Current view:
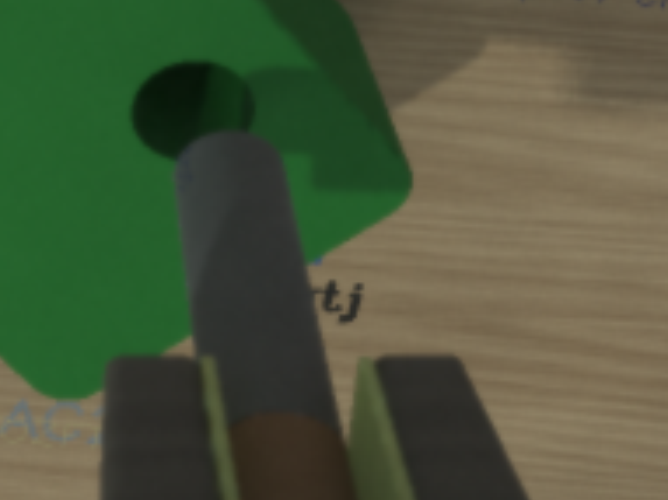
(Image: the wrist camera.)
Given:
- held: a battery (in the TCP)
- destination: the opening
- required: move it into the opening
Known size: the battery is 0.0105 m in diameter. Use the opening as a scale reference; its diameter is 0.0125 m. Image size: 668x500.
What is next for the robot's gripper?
Tilt the battery's tail end 2.0° right, pivoting on its tip. Move the battery 2.2 mm left. Then guide it straight in.
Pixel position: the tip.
[228, 171]
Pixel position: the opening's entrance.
[192, 111]
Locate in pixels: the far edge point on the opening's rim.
[203, 160]
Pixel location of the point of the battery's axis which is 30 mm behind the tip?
[276, 457]
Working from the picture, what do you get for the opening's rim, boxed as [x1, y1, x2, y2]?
[130, 60, 254, 161]
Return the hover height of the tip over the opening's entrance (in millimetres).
8.9 mm
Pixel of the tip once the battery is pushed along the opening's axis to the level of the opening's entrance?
[215, 109]
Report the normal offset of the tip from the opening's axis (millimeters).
2.2 mm
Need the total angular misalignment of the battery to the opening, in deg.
2.4°
